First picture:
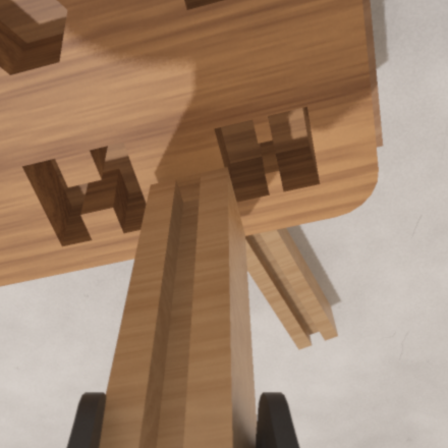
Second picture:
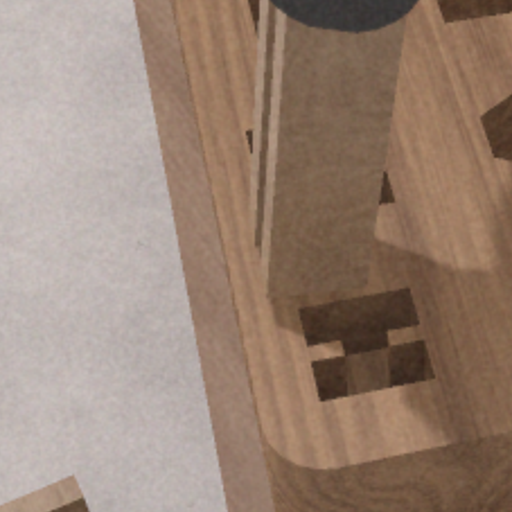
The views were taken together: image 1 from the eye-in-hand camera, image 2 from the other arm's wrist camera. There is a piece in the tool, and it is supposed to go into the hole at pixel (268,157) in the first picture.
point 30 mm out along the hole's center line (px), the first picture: [286, 253]
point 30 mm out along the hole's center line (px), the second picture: [358, 219]
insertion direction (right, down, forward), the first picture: [0.01, -0.62, 0.78]
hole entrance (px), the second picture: [365, 343]
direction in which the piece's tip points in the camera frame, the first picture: [0.05, -0.52, 0.85]
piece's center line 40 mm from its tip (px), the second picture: [325, 66]
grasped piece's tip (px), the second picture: [307, 254]
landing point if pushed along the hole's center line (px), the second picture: [308, 271]
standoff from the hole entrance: 4.3 mm
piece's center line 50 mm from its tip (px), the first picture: [187, 384]

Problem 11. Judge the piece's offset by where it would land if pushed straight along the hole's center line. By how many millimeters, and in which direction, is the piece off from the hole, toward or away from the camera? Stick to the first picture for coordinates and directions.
8.0 mm away from the camera

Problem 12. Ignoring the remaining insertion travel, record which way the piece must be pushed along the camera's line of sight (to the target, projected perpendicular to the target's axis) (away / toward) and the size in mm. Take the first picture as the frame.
Toward, 8.0 mm
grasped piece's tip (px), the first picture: [198, 210]
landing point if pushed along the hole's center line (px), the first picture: [198, 198]

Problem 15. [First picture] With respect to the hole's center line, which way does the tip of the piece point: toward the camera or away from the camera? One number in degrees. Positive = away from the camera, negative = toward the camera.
+7.5
